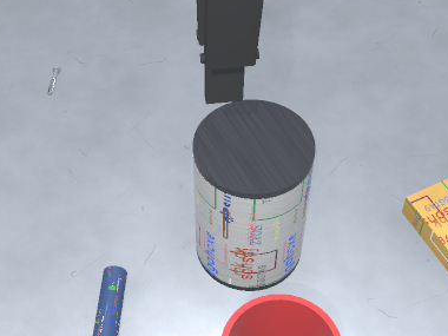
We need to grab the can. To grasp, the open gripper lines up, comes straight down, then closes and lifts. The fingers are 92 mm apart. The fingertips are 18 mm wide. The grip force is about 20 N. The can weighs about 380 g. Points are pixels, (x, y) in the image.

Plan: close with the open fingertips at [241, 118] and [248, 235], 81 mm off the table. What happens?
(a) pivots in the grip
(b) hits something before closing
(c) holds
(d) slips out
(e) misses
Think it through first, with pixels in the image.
Way in: clear.
The fingers overlap it by 29 mm from their tips.
Width at the pads: 73 mm
Once gripped, the pads press on it head-on.
Weight: about 380 g
Center of mass: [251, 198], 5 mm horizontally from the middle of where it's gripped
The pads can hold that.
Answer: c
